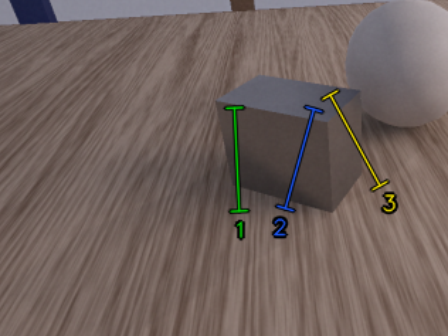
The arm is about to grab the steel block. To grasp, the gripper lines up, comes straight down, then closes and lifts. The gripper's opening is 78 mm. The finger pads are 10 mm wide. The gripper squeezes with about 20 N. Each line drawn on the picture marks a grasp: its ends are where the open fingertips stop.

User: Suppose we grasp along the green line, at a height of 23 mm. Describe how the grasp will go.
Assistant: It slips out as the fingers close.
